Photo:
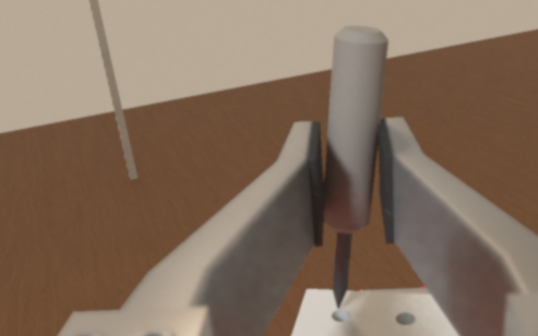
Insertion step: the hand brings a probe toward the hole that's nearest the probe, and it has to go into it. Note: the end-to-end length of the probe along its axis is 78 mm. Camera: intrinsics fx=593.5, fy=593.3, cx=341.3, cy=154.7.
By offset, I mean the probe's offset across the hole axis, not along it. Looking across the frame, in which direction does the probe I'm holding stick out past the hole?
To the left.
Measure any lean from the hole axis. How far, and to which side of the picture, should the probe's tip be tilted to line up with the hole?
7° to the right
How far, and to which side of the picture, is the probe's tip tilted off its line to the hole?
7° to the left
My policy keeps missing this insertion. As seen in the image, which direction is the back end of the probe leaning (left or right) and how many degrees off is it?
Right, 7 degrees
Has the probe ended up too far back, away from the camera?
Yes
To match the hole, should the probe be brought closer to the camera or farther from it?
Closer
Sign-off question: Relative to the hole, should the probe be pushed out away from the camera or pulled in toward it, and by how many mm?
In toward the camera, 1 mm
